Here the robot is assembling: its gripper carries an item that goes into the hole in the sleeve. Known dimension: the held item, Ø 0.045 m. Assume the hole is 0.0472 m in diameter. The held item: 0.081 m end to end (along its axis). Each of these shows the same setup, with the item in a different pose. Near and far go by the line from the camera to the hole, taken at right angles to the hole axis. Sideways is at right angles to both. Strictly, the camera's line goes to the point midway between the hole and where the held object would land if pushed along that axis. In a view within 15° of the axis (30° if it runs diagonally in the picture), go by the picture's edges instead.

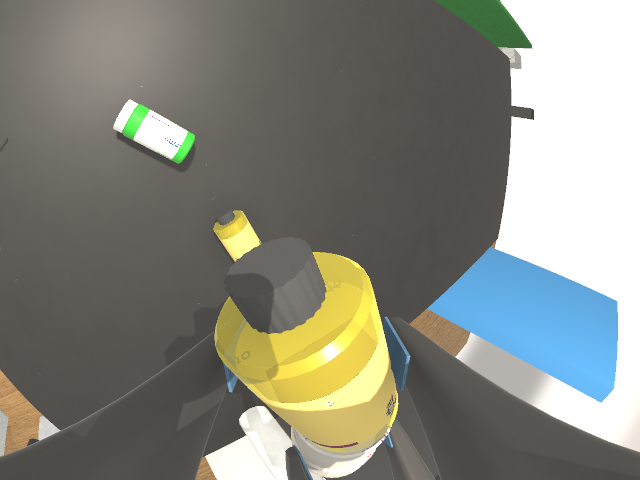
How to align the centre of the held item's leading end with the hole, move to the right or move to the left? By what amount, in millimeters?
1 mm left
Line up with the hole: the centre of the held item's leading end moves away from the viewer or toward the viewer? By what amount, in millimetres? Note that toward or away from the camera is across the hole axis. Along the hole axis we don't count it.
3 mm away

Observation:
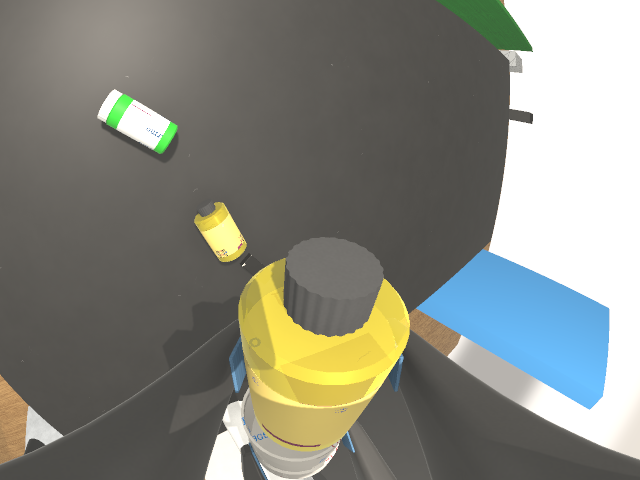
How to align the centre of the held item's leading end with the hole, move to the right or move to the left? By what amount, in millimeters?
4 mm left
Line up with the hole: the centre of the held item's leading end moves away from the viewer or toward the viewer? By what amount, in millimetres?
1 mm toward
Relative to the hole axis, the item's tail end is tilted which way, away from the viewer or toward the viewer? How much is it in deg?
0.1° away

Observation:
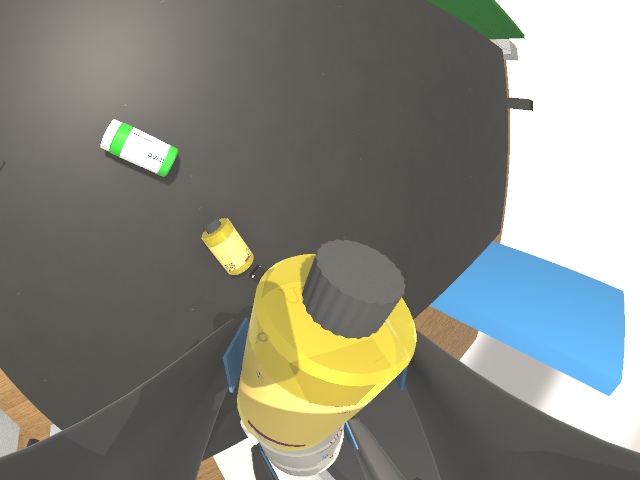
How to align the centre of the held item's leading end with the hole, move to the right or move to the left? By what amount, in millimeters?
3 mm right
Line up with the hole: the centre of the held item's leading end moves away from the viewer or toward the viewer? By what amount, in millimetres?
3 mm away
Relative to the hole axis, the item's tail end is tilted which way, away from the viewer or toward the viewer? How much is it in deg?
4.5° toward

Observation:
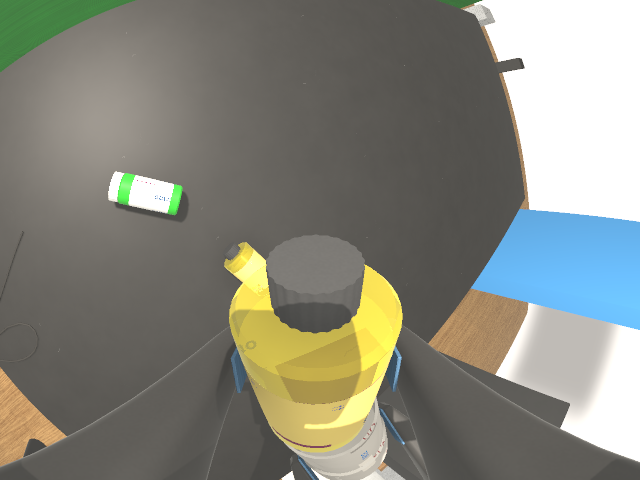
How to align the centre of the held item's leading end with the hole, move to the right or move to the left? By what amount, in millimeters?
2 mm right
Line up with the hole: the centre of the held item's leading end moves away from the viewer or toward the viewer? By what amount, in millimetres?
0 mm
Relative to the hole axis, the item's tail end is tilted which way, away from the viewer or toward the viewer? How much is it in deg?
9.5° toward

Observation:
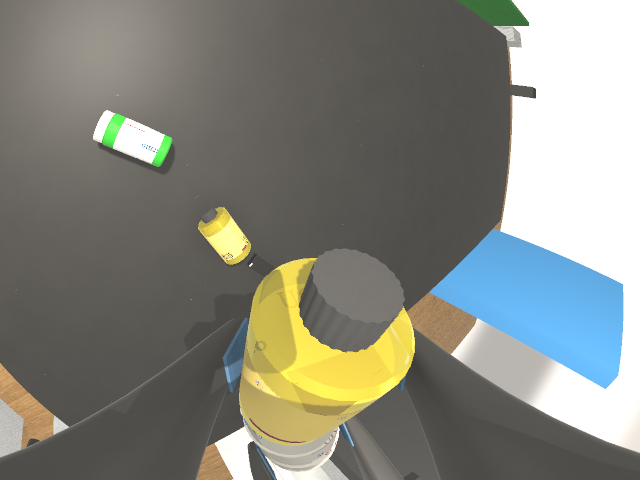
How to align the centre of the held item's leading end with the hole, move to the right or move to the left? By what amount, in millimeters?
0 mm
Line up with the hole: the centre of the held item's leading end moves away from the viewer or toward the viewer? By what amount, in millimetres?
1 mm toward
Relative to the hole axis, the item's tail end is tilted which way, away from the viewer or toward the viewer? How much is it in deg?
6.4° toward

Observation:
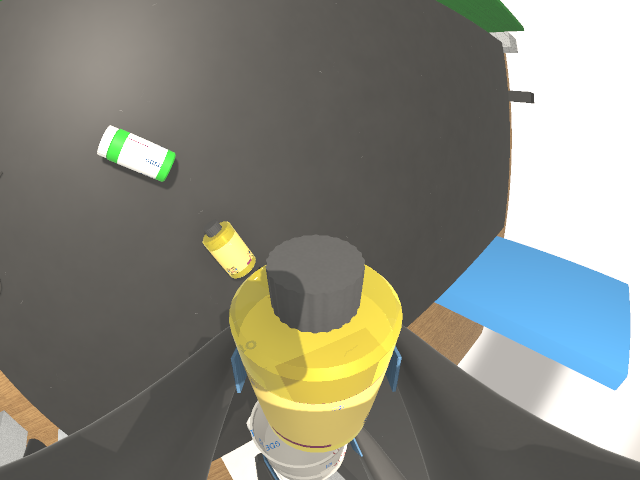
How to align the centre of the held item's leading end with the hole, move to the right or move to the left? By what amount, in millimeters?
9 mm left
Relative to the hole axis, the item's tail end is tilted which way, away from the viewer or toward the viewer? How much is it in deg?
0.3° away

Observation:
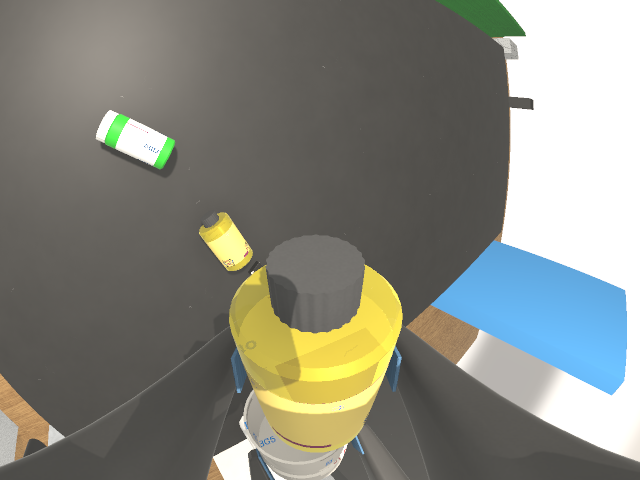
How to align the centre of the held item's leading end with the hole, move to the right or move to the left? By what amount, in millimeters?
9 mm left
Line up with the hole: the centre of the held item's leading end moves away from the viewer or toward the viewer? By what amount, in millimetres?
1 mm toward
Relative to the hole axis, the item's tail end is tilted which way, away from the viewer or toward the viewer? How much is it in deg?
0.0°
